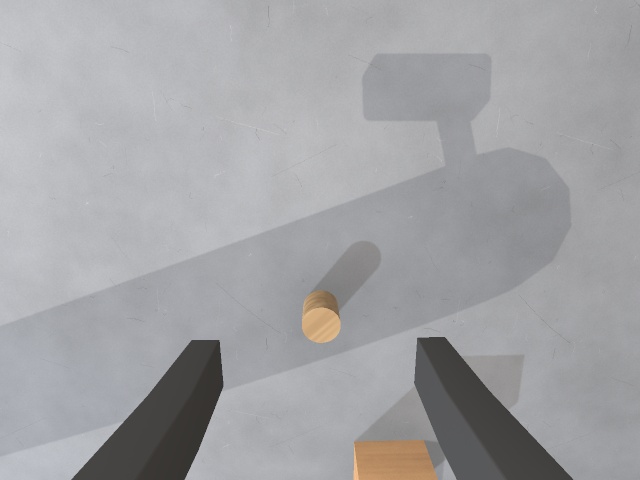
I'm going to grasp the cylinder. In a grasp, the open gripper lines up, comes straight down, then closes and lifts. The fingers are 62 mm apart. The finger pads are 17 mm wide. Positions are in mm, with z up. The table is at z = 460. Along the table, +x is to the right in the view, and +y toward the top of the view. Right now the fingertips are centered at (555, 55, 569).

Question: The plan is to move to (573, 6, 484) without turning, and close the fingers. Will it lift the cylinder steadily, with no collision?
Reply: No

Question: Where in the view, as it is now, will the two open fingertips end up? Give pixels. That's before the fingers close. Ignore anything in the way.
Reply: (296, 351) and (401, 350)

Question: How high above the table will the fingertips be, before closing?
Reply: 24 mm
